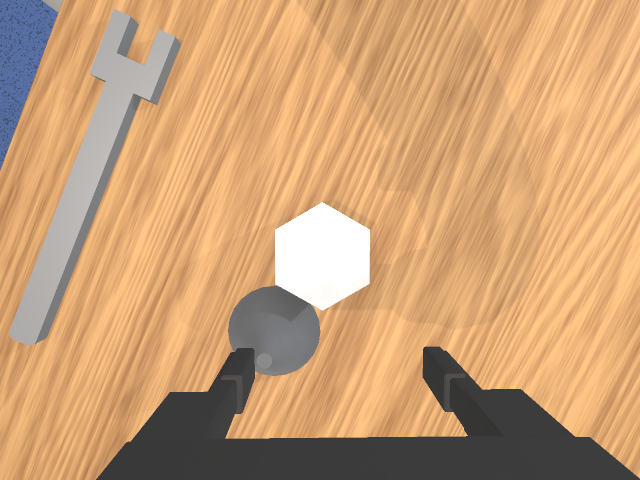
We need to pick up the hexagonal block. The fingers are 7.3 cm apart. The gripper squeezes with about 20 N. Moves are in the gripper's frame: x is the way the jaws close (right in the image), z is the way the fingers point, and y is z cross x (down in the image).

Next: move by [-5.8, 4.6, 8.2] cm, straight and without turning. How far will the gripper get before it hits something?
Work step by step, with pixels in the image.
Path of the gripper's tip: [338, 363] to [243, 381]
Height above the table: 13.5 cm to 5.3 cm
Nothing is in the way.
Answer: All the way

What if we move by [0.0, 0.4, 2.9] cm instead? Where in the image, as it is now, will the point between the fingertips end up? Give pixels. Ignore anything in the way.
[335, 347]

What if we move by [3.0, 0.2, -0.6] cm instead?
[410, 372]

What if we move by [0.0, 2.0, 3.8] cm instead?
[334, 370]

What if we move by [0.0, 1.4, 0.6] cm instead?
[338, 387]
